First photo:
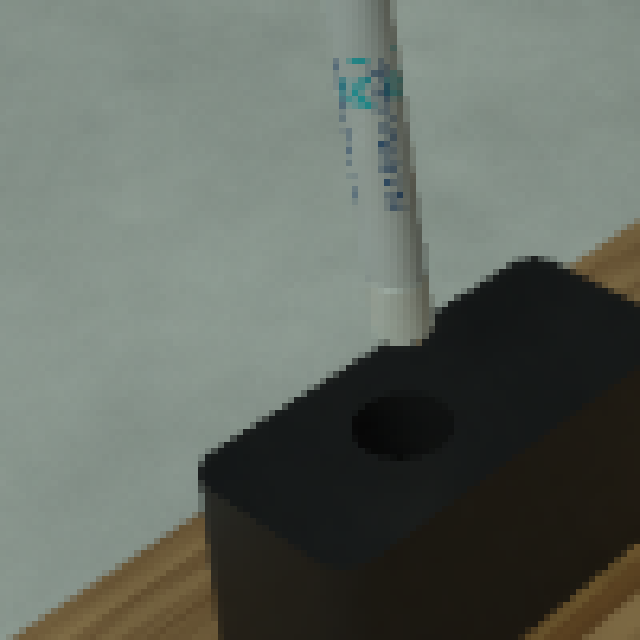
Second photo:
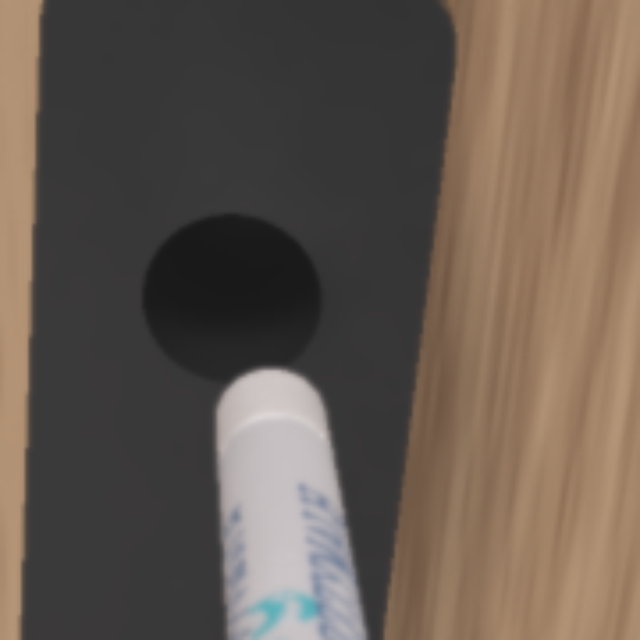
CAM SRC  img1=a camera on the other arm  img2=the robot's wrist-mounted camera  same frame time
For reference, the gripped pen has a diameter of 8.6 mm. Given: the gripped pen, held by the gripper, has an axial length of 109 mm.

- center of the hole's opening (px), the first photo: x=403, y=425
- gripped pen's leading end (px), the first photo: x=404, y=332
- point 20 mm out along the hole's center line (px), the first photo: x=397, y=313
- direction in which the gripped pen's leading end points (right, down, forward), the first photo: [0.04, 0.82, 0.57]
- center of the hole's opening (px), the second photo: x=232, y=300
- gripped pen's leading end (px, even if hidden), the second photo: x=270, y=416
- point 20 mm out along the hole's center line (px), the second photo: x=222, y=397
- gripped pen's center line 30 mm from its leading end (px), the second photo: x=290, y=584
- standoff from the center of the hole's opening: 12 mm
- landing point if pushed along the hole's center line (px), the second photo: x=273, y=357
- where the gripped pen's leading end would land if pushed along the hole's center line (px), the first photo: x=407, y=398
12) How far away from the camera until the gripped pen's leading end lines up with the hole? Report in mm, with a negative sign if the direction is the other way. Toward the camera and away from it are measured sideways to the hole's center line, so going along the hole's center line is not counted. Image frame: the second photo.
-5
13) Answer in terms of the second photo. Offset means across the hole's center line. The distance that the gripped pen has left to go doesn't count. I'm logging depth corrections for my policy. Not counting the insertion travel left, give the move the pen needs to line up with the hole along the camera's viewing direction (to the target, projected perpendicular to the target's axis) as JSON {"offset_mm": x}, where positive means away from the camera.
{"offset_mm": -5}
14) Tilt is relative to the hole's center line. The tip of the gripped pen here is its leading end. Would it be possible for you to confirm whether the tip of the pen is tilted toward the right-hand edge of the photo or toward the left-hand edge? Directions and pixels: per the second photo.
It is tilted toward the left-hand edge.
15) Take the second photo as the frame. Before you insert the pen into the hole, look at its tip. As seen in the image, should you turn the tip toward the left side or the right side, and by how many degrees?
The right side, 3.5 degrees
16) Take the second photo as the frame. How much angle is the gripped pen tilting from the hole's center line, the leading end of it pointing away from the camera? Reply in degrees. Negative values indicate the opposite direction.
2.7
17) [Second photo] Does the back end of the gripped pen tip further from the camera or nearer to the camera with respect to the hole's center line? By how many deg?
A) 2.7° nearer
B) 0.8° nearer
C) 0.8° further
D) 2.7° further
A
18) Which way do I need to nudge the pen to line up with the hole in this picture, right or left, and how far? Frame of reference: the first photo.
Left, 1 mm
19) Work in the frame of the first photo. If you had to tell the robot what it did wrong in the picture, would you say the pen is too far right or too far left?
I'd say it's too far right.
